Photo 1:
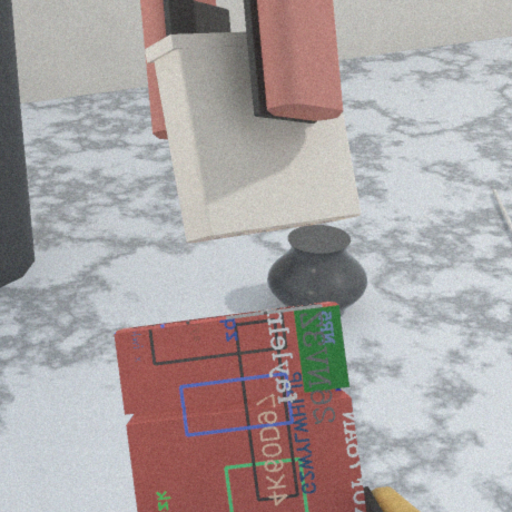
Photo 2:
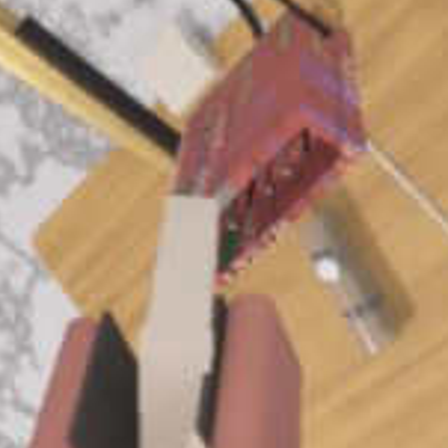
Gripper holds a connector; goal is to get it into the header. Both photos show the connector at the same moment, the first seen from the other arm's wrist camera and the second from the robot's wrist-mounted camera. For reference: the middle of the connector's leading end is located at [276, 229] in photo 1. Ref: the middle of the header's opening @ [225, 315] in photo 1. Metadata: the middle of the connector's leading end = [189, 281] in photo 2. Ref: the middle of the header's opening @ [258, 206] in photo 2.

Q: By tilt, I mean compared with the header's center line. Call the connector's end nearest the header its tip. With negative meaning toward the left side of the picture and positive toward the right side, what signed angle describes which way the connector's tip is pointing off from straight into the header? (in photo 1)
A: +3°

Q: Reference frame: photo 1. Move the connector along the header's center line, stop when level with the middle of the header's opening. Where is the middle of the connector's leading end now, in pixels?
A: [287, 308]

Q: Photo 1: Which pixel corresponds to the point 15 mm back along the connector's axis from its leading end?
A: [258, 129]

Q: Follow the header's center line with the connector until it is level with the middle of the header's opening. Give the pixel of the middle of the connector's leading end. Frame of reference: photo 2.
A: [197, 230]

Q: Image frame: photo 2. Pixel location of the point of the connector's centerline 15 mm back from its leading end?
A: [181, 356]

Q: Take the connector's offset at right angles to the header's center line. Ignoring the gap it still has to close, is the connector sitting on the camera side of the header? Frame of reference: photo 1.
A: Yes

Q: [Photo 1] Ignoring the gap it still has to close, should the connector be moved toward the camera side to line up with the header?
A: No

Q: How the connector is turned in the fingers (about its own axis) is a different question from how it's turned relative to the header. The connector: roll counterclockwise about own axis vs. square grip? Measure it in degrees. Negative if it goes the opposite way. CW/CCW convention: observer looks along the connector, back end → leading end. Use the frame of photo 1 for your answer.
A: -21

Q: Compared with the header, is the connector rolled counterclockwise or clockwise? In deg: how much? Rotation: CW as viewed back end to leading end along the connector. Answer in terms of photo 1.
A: 34° counterclockwise

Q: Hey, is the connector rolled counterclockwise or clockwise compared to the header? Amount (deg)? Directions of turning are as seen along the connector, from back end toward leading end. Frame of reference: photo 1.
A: 34° counterclockwise

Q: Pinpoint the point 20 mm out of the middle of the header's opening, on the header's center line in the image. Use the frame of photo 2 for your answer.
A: [253, 297]

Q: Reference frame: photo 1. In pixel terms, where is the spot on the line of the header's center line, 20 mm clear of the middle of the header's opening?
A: [207, 185]

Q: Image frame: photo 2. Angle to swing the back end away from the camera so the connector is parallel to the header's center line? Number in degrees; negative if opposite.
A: +2

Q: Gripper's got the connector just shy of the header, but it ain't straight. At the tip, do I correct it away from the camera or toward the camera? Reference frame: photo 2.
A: Toward
